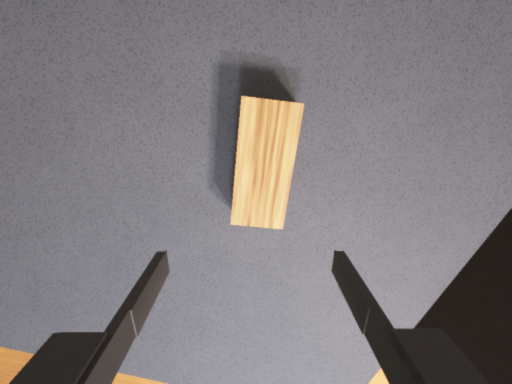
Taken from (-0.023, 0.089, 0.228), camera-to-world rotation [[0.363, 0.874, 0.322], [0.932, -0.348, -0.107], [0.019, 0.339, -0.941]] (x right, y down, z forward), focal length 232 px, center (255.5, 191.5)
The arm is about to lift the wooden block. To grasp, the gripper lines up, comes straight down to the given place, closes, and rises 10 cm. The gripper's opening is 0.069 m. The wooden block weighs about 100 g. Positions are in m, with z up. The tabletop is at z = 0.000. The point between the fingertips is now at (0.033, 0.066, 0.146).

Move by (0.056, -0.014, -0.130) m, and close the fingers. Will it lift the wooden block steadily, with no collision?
No.

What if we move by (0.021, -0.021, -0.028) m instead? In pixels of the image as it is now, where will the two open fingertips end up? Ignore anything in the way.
(169, 271) and (290, 270)

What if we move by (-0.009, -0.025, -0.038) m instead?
(144, 221) and (265, 221)

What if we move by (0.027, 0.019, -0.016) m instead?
(238, 272) and (372, 271)

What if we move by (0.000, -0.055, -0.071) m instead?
(134, 224) and (229, 224)
